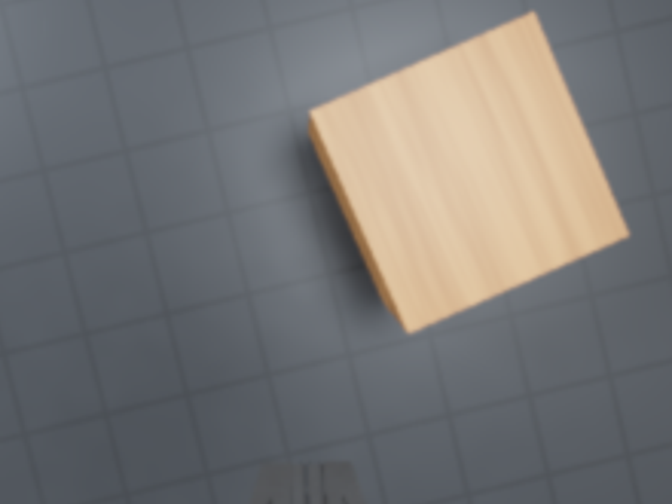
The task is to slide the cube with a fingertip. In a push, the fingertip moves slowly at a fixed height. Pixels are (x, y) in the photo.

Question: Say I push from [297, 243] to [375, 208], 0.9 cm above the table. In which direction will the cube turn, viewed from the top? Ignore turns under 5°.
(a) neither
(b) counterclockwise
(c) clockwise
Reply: a
